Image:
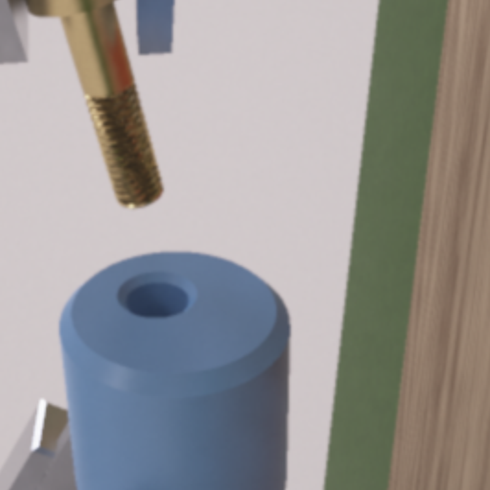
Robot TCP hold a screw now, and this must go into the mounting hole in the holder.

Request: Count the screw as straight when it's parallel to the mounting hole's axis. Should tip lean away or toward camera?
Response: toward
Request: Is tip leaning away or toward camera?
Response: away
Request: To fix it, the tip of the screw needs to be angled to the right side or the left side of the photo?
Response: It needs to be angled to the left side.
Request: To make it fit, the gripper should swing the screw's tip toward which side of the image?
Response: Left
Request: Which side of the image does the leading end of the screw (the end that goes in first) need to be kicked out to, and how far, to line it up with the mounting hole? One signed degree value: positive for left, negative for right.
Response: 10°
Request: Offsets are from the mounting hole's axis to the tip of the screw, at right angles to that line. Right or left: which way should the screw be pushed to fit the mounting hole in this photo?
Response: It should be pushed to the right.
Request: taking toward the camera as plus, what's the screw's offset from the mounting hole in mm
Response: -16.0 mm
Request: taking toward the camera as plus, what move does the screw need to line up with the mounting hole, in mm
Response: +16.0 mm
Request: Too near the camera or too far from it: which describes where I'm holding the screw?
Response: Too far from it.
